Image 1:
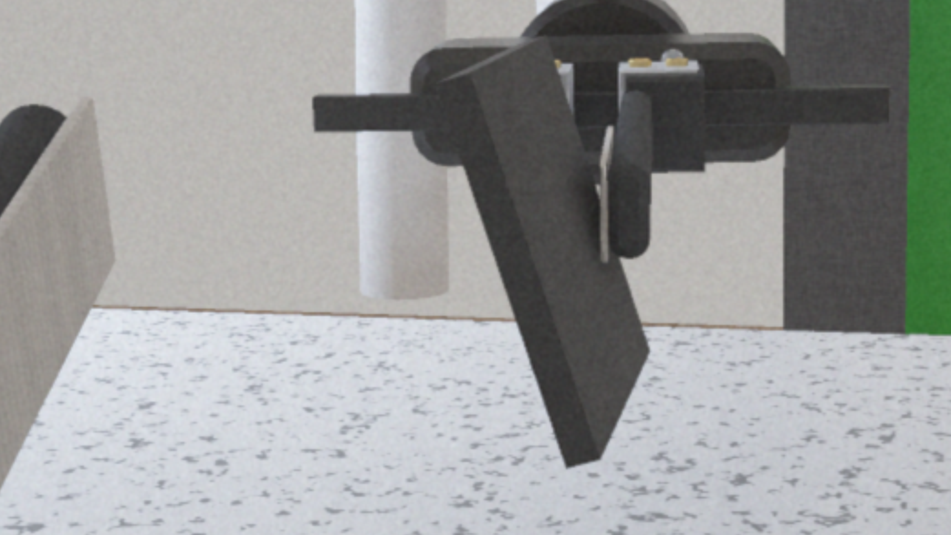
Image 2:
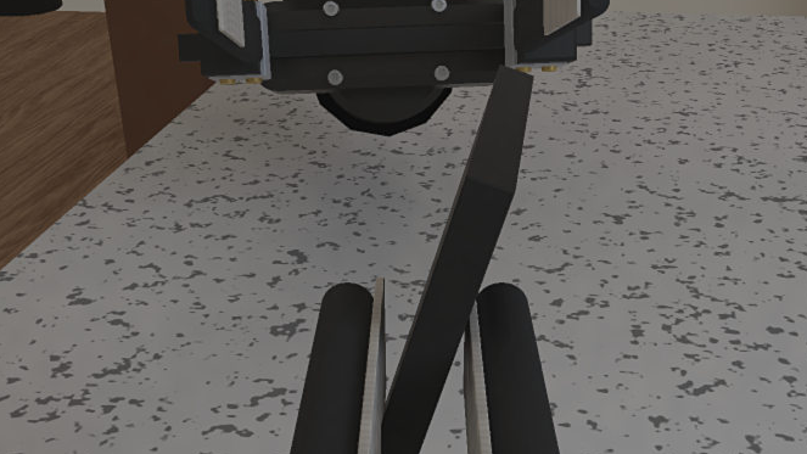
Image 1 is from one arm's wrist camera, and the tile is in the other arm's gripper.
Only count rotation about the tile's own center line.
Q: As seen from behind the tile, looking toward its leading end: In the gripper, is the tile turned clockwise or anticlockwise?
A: Clockwise
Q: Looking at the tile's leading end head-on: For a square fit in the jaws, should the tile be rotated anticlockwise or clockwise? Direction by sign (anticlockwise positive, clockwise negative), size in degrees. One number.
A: -17.2
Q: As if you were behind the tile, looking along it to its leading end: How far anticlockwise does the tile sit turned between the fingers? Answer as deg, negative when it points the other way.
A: -17.2
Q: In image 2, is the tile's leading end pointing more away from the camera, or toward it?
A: Away
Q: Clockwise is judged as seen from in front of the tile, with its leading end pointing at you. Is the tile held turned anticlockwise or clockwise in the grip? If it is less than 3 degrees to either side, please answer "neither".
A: Anticlockwise
